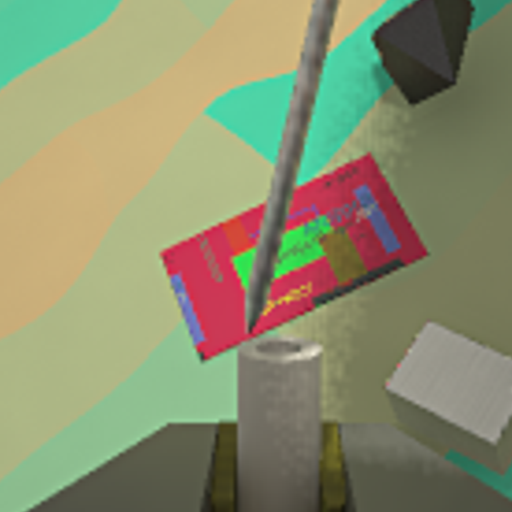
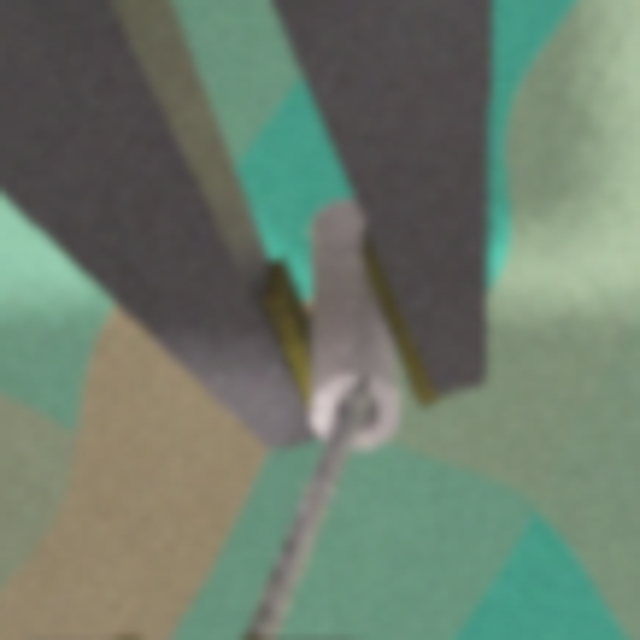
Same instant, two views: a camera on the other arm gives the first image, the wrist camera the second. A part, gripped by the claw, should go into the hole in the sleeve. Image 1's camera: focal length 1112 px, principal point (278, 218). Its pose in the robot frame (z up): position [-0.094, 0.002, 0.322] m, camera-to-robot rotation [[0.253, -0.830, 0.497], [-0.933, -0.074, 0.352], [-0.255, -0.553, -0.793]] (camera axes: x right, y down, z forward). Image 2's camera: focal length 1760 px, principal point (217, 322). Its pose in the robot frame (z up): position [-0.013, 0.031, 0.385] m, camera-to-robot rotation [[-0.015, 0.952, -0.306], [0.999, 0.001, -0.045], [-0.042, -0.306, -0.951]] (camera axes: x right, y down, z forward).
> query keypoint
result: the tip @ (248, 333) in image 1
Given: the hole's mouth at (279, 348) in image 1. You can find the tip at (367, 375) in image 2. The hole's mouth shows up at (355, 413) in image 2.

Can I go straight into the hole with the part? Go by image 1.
Not yet. Tilt the part's back end 12° left and 5° farther from the camera, pivoting on its tip. Shift the part 2.8 mm right and 4.8 mm farther from the camera. Then guide it straight in.
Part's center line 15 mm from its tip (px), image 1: (286, 169)
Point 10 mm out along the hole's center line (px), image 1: (280, 241)
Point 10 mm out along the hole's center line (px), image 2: (359, 476)
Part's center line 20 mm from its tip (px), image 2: (315, 503)
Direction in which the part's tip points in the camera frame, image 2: [0.27, -0.46, 0.85]
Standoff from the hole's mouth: 2.8 mm
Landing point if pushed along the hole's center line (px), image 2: (366, 359)
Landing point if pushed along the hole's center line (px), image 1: (248, 364)
